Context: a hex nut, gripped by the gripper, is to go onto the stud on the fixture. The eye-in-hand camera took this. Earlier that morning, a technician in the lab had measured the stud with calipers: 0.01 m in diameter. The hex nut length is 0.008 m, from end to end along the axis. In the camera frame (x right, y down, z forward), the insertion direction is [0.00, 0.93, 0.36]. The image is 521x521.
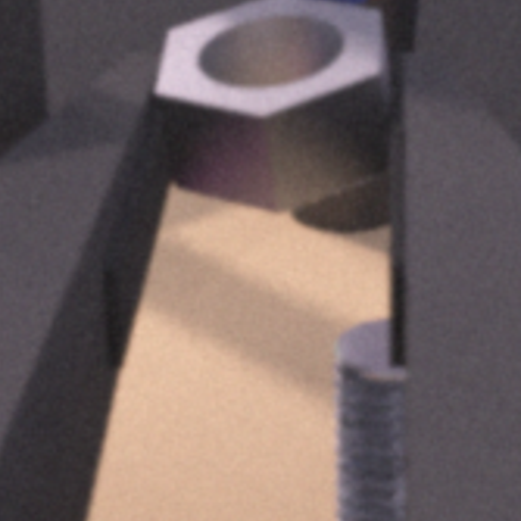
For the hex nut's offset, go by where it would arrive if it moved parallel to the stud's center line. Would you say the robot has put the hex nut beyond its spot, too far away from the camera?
No
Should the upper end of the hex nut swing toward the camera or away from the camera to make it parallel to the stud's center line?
Away
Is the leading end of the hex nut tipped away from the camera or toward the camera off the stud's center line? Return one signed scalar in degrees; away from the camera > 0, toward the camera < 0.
+8
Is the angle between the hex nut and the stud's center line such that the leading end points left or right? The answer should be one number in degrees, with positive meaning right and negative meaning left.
+6
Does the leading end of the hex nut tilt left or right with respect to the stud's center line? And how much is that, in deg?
Right, 6°
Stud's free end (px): (392, 344)
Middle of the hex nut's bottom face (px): (286, 149)
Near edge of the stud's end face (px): (394, 373)
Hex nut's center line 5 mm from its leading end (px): (277, 91)
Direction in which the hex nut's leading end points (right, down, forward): [0.11, 0.87, 0.49]
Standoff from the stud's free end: 20.7 mm
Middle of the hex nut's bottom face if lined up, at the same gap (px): (392, 111)
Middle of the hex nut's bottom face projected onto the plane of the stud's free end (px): (292, 390)
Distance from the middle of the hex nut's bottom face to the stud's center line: 10.9 mm
